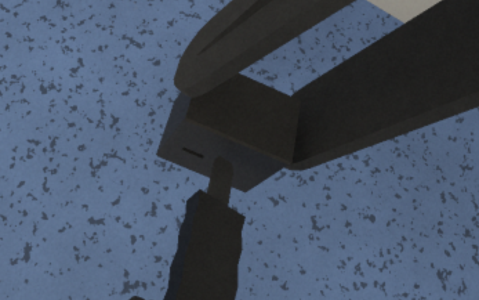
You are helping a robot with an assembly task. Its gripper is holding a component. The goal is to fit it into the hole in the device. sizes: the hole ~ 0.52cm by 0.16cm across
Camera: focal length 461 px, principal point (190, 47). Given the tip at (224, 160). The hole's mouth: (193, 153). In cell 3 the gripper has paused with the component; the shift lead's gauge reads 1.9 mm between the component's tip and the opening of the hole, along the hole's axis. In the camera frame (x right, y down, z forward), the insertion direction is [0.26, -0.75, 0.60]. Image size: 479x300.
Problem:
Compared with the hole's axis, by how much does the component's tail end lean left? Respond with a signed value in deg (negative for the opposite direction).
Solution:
-2
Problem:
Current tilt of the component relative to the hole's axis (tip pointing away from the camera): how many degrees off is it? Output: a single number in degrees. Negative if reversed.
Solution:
+19
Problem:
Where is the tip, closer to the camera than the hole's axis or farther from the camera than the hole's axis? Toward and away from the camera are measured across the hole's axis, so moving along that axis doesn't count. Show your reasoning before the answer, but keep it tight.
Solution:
Tip at (224, 160), hole at (193, 153)
Gap along the axis ≈ 1.9 mm
Pushed straight in, it lands at (226, 151)
Its miss has a component of 10.3 px closer to the camera
Scale that way ≈ 2.03 px/mm
Offset = 10.3 / 2.03 = 5.1 mm
So: closer
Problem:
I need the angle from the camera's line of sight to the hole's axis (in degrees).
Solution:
65 degrees
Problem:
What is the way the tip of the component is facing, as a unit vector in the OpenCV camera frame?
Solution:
[0.19, -0.52, 0.83]
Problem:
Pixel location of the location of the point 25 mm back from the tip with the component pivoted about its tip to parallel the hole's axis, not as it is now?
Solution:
(193, 287)
